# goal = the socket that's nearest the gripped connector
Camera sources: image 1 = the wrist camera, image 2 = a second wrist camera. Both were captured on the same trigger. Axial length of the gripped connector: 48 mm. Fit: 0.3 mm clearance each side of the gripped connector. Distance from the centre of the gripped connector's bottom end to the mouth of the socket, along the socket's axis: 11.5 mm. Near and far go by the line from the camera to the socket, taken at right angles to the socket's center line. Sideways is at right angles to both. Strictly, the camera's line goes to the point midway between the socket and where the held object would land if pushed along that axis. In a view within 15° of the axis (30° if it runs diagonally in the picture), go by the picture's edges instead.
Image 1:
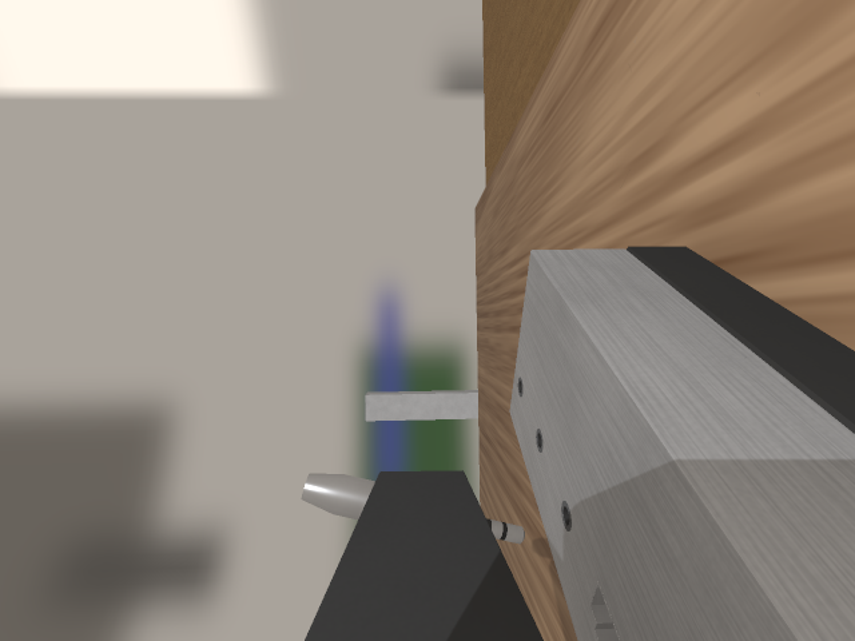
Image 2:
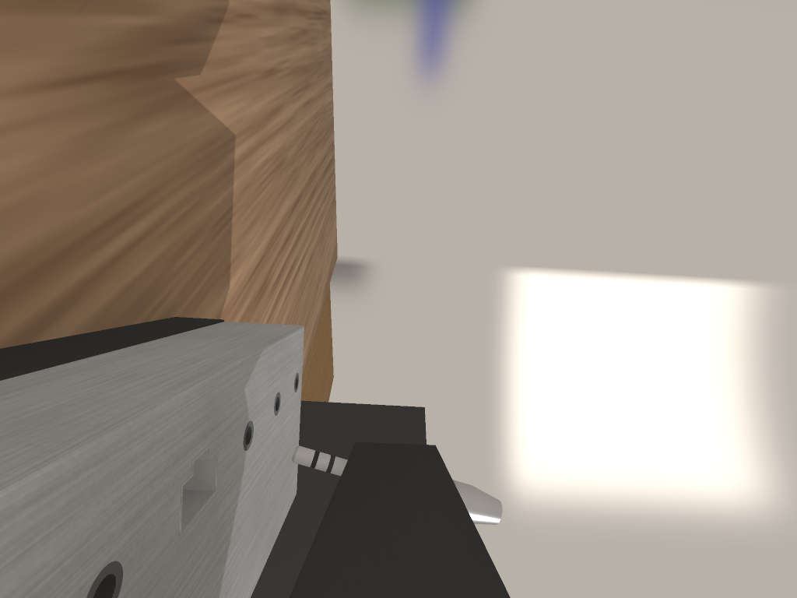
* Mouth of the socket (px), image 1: [566, 515]
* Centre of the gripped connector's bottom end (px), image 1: [522, 535]
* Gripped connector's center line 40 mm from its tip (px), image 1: [341, 494]
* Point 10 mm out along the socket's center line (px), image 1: [523, 517]
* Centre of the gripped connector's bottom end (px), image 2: [293, 453]
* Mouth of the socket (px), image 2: [248, 435]
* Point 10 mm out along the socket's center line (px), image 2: [292, 437]
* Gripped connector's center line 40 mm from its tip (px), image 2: [466, 503]
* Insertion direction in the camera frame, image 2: [-1.00, -0.06, -0.02]
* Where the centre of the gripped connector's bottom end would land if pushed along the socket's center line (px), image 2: [239, 450]
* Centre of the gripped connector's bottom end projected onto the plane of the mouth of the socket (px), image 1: [575, 533]
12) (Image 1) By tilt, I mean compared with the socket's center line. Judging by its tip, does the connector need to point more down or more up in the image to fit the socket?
up
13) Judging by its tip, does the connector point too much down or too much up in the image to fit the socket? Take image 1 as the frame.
down
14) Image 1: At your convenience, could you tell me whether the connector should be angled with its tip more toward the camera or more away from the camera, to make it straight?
Toward
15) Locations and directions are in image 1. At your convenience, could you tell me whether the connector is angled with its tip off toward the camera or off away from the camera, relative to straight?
Away
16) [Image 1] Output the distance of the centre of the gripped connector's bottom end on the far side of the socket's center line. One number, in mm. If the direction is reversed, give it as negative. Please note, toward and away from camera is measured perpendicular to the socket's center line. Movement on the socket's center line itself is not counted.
-4.0
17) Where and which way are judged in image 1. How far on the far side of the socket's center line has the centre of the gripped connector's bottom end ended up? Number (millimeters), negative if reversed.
-4.0
